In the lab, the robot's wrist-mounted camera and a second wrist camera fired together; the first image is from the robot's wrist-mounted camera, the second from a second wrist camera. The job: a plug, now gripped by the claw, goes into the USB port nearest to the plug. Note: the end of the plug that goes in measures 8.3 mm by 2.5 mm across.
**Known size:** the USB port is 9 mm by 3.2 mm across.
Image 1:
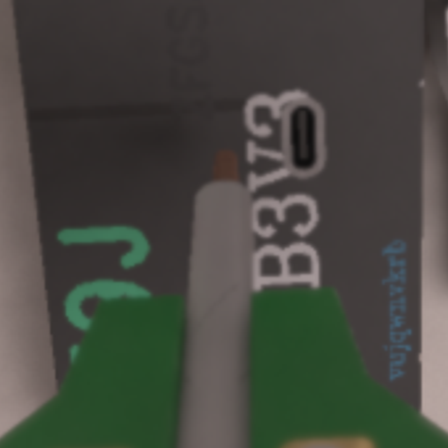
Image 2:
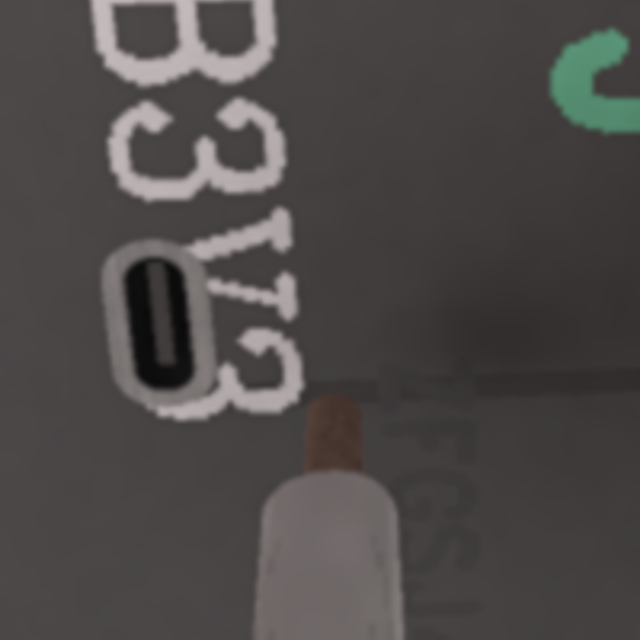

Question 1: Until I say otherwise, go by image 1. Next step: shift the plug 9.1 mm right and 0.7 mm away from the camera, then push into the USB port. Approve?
No. Tilt the plug's rear end 6 deg towards the camera, pivoting on its tip. Then make that move, and slide it straight in.
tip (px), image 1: (227, 178)
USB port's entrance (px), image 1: (303, 138)
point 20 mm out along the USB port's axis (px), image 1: (314, 241)
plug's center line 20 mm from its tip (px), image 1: (222, 318)
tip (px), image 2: (337, 462)
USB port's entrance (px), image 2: (159, 324)
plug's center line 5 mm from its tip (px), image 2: (334, 536)
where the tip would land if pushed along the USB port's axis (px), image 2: (342, 328)
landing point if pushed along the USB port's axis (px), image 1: (228, 136)
